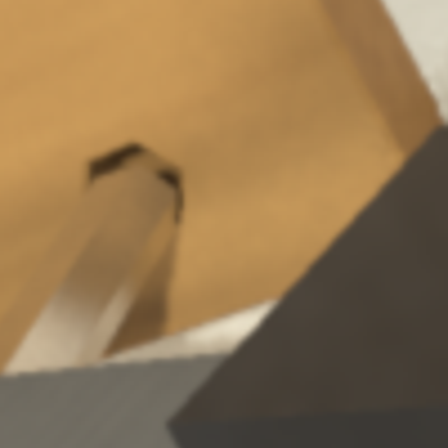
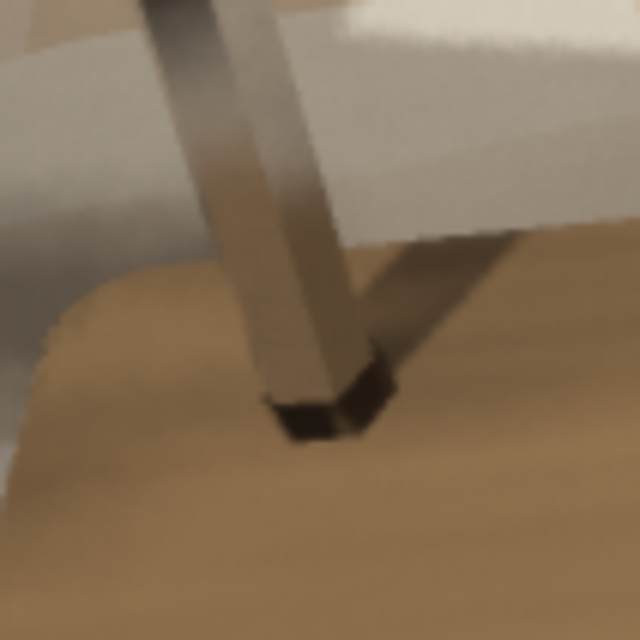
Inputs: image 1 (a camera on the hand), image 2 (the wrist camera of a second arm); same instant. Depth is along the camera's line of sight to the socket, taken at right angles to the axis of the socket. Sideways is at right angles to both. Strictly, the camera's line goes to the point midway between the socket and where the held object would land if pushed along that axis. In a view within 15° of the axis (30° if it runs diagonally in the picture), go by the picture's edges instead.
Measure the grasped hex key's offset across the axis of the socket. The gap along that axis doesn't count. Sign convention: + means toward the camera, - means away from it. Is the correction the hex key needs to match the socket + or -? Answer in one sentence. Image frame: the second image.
The correction is +.

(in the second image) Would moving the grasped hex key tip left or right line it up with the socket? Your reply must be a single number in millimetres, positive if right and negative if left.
0.6

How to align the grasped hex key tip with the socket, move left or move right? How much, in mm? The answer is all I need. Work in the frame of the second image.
Right, 0.6 mm
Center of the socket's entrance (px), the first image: (132, 191)
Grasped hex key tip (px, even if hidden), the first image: (135, 203)
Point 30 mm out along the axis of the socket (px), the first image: (9, 370)
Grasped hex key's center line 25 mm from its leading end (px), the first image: (40, 355)
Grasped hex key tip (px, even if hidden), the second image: (315, 366)
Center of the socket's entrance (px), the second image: (332, 390)
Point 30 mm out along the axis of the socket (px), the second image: (231, 48)
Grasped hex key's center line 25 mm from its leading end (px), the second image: (225, 79)
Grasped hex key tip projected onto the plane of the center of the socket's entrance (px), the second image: (321, 387)
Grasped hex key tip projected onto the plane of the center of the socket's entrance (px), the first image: (143, 192)
